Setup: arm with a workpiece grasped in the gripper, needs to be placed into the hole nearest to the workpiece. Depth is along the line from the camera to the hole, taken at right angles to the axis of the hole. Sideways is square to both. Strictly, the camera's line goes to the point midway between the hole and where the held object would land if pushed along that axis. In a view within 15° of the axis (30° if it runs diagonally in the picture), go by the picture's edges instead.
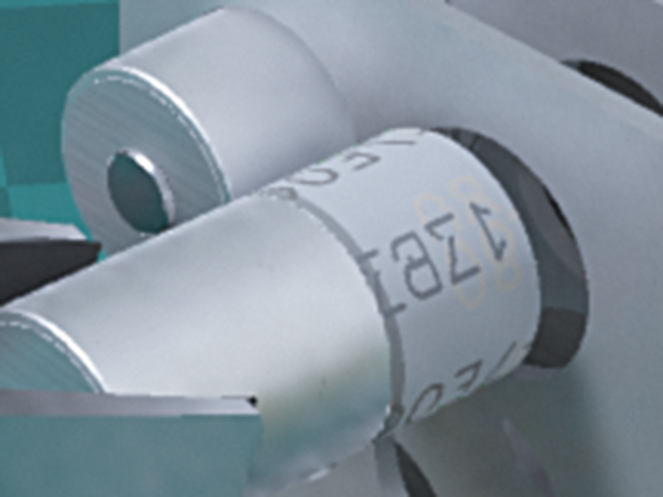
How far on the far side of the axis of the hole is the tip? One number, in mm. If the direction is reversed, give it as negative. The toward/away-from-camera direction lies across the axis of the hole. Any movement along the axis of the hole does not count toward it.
2.7
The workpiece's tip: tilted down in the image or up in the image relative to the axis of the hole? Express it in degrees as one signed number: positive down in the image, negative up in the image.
3
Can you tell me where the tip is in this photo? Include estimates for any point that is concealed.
[445, 253]
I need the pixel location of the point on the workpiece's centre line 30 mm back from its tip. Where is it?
[214, 365]
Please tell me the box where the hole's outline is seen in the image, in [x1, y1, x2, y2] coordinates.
[387, 127, 588, 379]
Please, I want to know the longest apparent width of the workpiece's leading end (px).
268 px
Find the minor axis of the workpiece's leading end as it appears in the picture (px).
163 px
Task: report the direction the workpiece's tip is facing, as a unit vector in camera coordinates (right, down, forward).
[0.75, -0.30, 0.59]
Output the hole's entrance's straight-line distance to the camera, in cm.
36.2 cm
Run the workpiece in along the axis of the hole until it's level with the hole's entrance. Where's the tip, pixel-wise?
[460, 244]
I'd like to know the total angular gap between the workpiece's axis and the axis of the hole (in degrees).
3°
